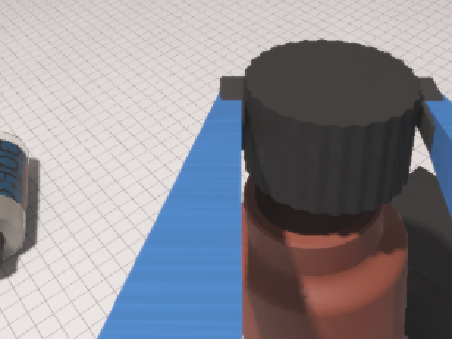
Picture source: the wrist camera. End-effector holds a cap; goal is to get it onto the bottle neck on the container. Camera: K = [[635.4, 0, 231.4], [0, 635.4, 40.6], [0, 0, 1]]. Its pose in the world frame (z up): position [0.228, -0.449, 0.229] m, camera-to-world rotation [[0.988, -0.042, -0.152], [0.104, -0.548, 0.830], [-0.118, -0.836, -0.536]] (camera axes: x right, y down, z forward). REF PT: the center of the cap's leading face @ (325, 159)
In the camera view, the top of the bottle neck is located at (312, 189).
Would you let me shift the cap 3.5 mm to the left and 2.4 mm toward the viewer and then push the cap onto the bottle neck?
Not yet. Swing the cap's top 6.1 degrees to the left and 6.9 degrees toward the viewer, pivoting on its lower end. Then make that move, and guide it straight on.
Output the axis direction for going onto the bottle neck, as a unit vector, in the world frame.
[0.00, 0.00, -1.00]
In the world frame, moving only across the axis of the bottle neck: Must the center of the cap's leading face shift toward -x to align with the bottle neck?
yes
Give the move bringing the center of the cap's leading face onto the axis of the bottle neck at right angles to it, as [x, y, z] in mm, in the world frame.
[-3.4, -2.6, 0.0]
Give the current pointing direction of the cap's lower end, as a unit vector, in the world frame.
[-0.10, -0.12, -0.99]
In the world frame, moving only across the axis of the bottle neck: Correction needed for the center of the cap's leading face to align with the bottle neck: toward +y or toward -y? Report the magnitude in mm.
-y, 2.6 mm
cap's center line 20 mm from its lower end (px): (330, 85)
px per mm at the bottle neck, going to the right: 4.2
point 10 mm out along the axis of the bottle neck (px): (309, 158)
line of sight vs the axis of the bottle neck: 43.8 degrees
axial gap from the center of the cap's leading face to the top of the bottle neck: 7.2 mm
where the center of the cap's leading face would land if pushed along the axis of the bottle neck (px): (326, 181)
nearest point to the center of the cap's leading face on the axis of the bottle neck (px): (310, 167)
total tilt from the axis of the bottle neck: 9.2 degrees
